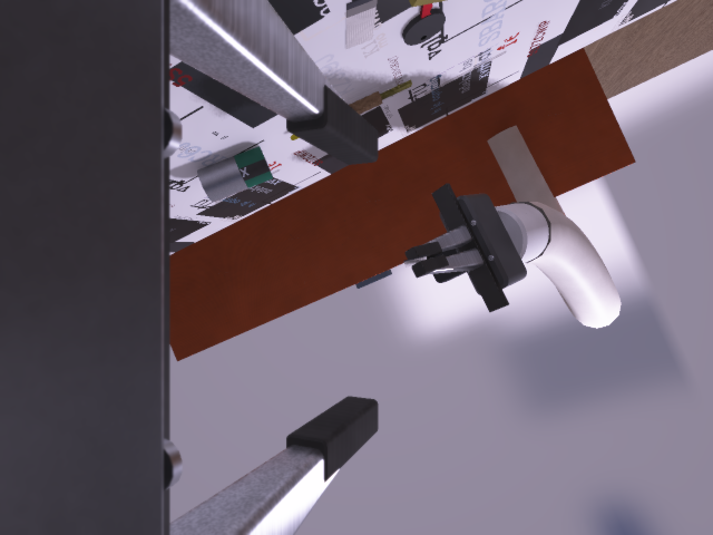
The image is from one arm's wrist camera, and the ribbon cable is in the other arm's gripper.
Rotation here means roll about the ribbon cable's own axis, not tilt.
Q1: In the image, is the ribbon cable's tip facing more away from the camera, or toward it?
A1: Toward
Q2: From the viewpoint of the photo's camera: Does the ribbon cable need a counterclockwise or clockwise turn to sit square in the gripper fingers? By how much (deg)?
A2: 10 degrees counterclockwise
